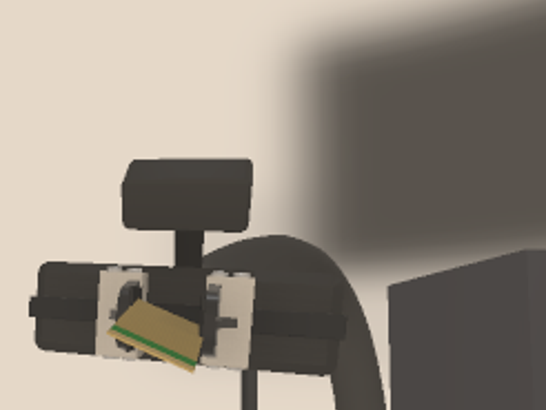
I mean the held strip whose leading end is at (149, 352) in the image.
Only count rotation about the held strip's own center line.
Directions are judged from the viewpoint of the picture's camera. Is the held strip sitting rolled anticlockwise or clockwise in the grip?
Clockwise

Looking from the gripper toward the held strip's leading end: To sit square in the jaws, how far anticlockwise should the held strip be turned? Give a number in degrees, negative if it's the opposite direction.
-20.6

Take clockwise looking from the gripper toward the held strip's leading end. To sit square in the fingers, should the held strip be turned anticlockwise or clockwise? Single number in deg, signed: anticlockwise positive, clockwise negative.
-20.6

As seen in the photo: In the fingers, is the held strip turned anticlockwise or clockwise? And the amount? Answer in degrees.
Clockwise, 20.6°

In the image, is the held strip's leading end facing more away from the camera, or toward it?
Toward
